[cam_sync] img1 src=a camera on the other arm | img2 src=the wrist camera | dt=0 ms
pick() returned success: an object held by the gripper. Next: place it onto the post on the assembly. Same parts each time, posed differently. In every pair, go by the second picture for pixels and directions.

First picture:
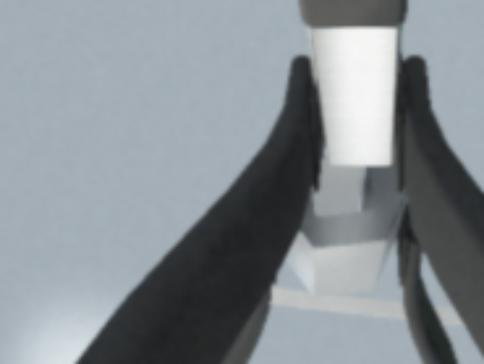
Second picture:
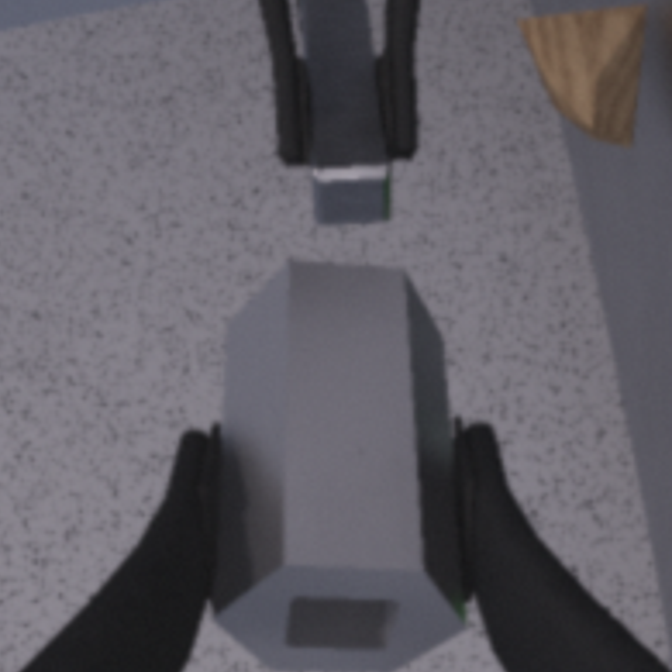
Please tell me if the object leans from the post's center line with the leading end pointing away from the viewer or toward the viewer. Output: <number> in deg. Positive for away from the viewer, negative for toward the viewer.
+2
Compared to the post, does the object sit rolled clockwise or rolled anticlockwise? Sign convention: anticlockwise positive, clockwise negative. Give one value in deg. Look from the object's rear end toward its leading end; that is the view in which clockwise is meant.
-8
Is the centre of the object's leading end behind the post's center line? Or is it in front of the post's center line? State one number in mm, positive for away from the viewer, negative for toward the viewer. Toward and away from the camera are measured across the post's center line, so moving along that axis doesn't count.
-1.4
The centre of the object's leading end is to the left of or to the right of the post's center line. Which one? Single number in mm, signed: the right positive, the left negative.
-4.4
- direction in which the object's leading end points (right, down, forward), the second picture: [-0.03, -0.82, 0.57]

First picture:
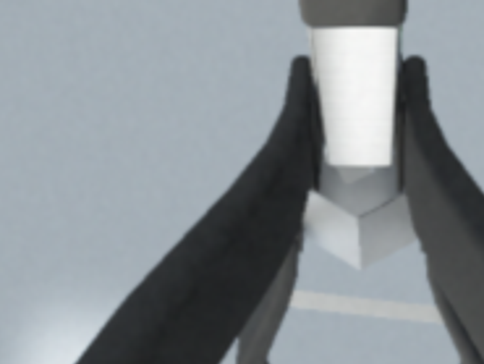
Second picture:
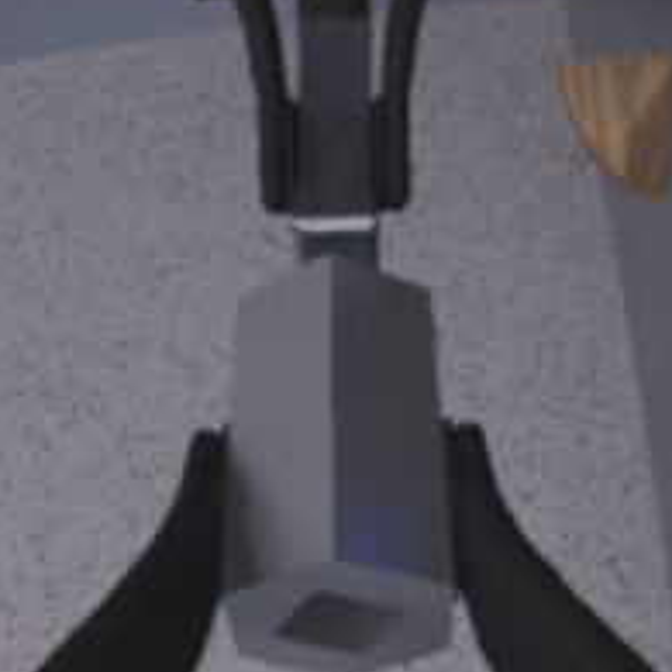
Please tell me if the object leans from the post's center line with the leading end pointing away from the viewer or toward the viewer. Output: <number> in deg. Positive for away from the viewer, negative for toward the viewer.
0
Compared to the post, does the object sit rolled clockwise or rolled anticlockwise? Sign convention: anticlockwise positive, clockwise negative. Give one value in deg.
-29
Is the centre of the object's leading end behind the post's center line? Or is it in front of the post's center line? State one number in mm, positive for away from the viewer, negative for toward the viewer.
+2.8
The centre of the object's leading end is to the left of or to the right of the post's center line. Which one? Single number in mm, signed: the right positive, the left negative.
-0.2
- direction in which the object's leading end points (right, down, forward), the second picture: [-0.03, -0.82, 0.57]

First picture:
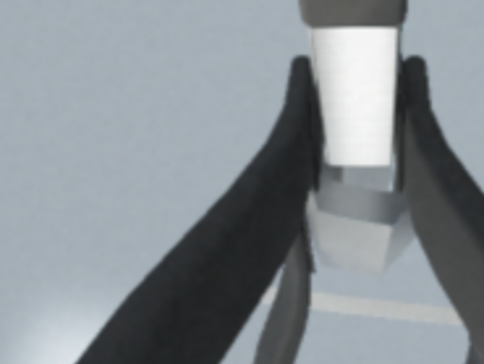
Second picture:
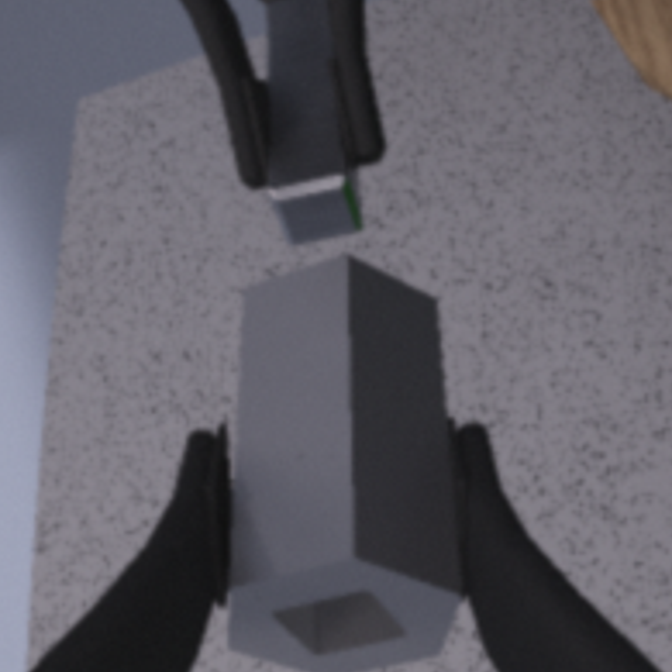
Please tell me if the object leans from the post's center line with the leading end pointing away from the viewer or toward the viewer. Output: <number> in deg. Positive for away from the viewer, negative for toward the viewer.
0
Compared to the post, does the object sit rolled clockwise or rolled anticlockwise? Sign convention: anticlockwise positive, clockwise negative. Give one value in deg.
+11
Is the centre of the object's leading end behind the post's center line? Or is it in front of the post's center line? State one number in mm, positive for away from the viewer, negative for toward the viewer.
+2.5
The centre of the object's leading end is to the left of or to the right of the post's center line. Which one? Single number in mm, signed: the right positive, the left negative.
+1.7
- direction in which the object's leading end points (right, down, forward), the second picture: [-0.03, -0.82, 0.57]

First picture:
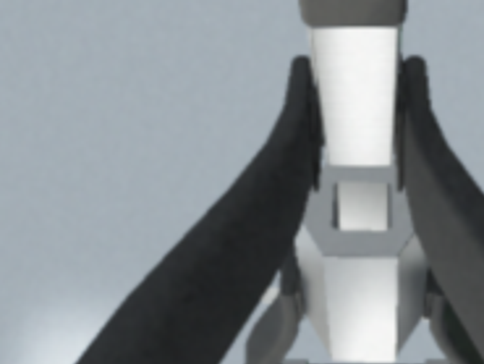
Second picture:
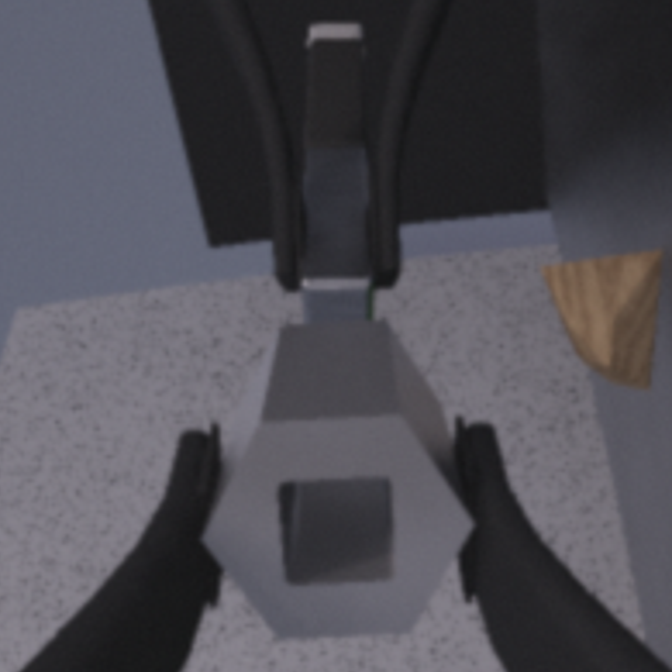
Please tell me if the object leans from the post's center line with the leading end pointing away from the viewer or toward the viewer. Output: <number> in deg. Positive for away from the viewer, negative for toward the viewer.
+21
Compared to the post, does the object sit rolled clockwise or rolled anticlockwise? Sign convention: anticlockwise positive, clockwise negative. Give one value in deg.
+1
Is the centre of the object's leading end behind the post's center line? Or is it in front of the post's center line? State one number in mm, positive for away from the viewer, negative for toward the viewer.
-4.3
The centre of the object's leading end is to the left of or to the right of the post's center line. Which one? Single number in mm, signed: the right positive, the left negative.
-0.1
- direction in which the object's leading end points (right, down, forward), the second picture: [-0.03, -0.35, 0.94]

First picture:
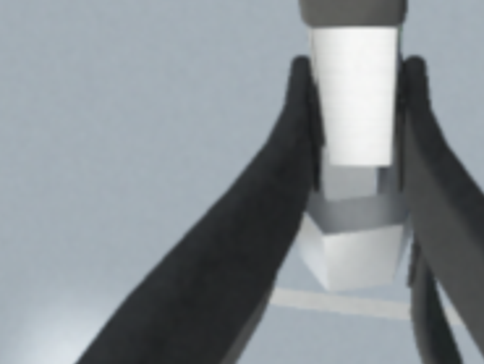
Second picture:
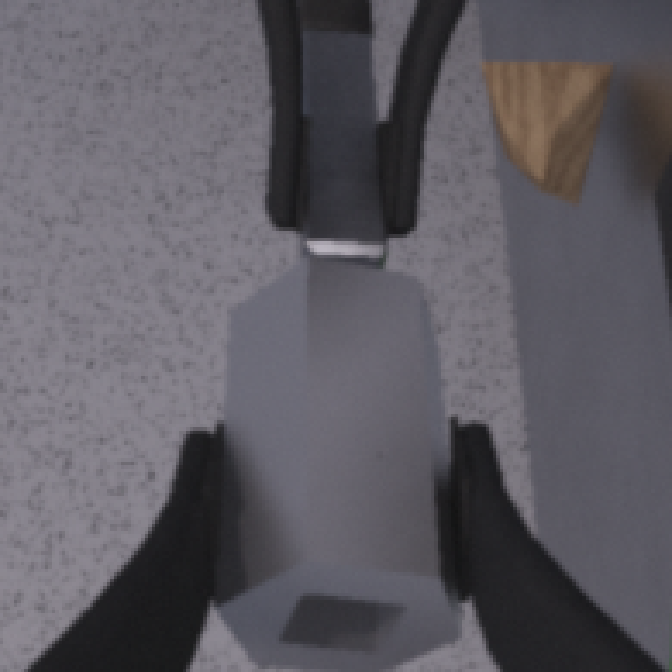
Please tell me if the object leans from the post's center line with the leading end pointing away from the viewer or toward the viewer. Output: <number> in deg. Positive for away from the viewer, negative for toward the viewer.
+2
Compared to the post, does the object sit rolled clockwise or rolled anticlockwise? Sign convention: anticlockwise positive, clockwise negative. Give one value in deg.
-9
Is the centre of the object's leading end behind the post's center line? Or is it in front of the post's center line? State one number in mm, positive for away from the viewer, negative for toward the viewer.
-2.4
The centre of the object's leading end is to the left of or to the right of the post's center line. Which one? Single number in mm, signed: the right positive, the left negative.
-1.2
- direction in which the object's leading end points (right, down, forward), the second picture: [-0.03, -0.82, 0.57]
